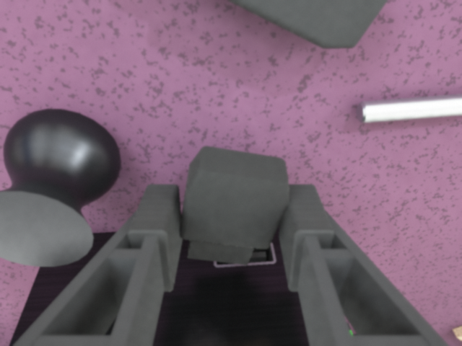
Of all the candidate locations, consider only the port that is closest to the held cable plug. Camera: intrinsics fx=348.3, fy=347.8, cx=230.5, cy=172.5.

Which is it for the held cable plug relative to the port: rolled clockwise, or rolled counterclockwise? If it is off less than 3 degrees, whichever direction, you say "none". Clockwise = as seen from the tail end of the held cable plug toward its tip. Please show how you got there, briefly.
Across its tip, its midline runs from (188, 249) to (247, 256)
Matched to the port, that would run from (188, 251) to (247, 254)
So it's rolled about 4° clockwise
Answer: Clockwise

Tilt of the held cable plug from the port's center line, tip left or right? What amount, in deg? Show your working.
Tip at (218, 252)
30 mm back along its center line: (239, 178)
If it were straight, that would be at (214, 176)
The difference has a component of 25.4 px right
At about 4.21 px/mm, that's 25.4 / 4.21 = 6.0 mm
Its tail end leans asin(6.0 / 30) = 12° that way, so its tip points left
Answer: 12 degrees left

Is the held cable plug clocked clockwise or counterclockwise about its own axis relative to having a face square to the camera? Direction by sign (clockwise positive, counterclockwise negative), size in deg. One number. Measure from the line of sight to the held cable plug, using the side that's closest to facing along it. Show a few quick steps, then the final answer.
Across its tip, its midline runs from (188, 249) to (247, 256)
Square to the camera, that would run from (189, 244) to (246, 261)
So it's rolled about 12° counterclockwise
Answer: -12

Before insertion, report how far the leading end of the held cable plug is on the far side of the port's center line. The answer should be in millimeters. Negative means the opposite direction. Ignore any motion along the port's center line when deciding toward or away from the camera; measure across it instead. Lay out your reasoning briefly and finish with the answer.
Tip at (218, 252), port at (244, 254)
Gap along the axis ≈ 8.0 mm
Pushed straight in, it lands at (218, 268)
Its miss has a component of 14.1 px toward the camera
Scale that way ≈ 2.7 px/mm
Offset = 14.1 / 2.7 = 5.2 mm
Answer: -5.2
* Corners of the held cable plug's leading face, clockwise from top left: (189, 240), (246, 247), (247, 265), (187, 258)
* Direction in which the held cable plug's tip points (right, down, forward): [-0.20, 0.73, 0.65]
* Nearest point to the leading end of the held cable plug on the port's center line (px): (244, 238)
